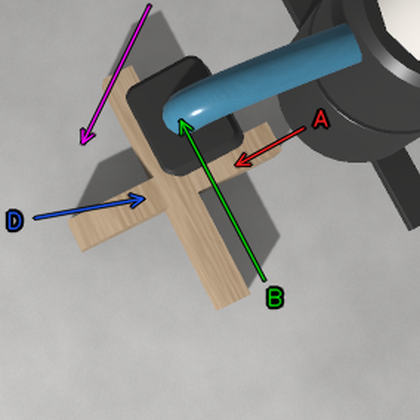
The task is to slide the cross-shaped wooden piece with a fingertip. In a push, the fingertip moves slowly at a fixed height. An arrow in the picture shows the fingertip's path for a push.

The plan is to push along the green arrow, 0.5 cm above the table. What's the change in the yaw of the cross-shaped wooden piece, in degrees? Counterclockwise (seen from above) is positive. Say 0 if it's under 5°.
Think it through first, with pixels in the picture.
The push goes from (264, 280) to (181, 121).
In the picture, it goes mostly up.
The center of mass is at (173, 187).
The push's line passes right of the center of mass.
Pushing up, right of the center of mass, turns it counterclockwise.
Answer: 35
